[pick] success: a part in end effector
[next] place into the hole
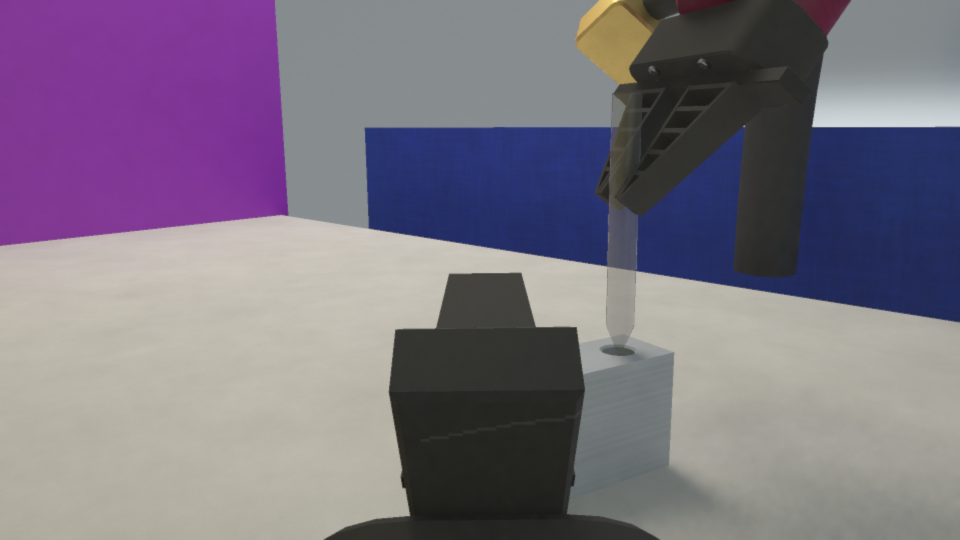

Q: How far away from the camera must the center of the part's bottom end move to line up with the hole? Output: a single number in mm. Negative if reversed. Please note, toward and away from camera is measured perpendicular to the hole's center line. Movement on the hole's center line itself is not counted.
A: 0

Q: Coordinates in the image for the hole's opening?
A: (618, 349)

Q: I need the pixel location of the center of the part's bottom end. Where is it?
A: (619, 349)

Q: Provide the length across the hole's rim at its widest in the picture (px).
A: 33 px

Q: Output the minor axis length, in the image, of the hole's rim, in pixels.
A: 10 px

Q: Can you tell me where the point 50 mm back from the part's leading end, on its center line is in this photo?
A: (623, 224)

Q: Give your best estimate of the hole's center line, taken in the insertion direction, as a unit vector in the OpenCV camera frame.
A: [0.01, 0.98, 0.20]

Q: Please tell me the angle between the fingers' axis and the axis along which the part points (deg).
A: 37 deg

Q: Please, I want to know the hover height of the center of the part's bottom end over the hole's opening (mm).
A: 0 mm

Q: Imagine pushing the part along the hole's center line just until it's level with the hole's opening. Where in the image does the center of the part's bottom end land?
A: (619, 349)
